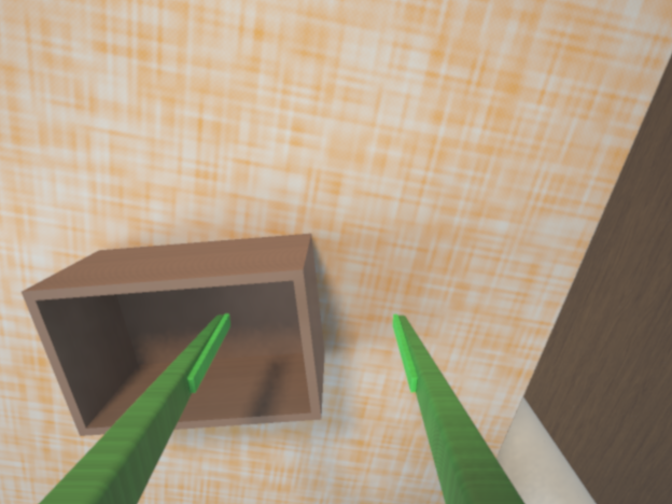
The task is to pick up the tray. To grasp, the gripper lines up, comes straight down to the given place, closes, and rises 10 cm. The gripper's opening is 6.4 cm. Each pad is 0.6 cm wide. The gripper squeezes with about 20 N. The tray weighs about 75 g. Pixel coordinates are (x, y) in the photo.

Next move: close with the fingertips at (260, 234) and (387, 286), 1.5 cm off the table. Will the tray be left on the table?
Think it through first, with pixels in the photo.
Way in: clear.
The fingers overlap it by 3.2 cm from their tips.
They only catch its edge, so the first finger pushes it aside.
Answer: Yes.
